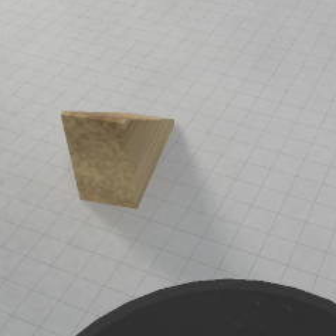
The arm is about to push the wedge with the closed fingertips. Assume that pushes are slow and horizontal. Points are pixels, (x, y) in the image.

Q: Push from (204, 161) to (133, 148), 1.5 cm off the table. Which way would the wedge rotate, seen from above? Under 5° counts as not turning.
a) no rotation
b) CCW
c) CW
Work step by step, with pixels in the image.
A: In the image, it goes mostly left.
The center of mass is at (120, 144).
The push's line passes through the center of mass.
Pushing left, through the center of mass, slides it with almost no turn.
Answer: a
